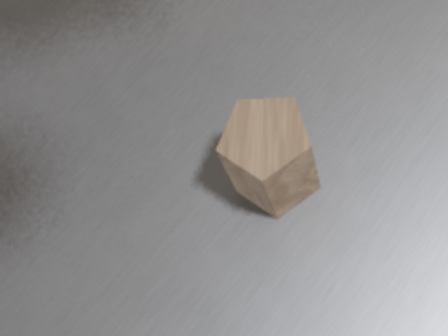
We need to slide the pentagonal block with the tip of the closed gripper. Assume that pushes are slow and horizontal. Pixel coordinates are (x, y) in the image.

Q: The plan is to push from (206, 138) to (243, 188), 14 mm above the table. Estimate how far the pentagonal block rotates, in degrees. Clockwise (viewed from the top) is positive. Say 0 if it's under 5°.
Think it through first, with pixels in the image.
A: In the image, it goes mostly down.
The center of mass is at (272, 156). Projected to the push's height, it's at (275, 164).
The push's line passes left of the center of mass.
Pushing down, left of the center of mass, turns it counterclockwise.
Answer: -35
